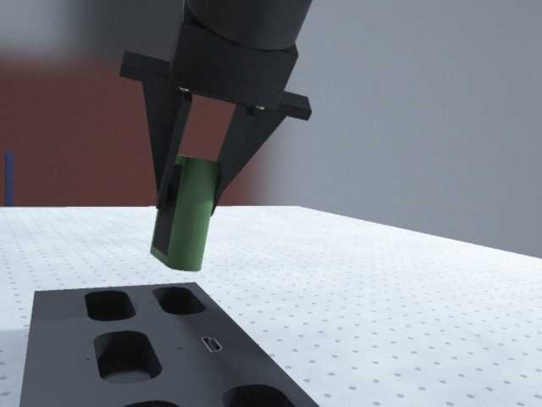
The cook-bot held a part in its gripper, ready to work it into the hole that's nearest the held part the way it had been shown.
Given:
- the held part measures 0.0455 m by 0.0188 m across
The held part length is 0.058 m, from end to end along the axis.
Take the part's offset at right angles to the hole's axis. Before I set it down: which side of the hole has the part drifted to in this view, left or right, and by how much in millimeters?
Left, 2.8 millimeters
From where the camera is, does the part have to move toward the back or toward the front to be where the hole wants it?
front
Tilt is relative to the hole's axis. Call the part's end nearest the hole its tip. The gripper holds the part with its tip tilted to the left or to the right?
The tip is tilted to the left.
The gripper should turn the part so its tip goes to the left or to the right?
So the tip goes to the right.
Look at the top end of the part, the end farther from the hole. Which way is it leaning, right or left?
Right
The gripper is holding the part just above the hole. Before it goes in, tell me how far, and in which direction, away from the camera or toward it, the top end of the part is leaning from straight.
2 degrees, away from the camera
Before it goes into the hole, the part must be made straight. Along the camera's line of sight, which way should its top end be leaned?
Toward the camera
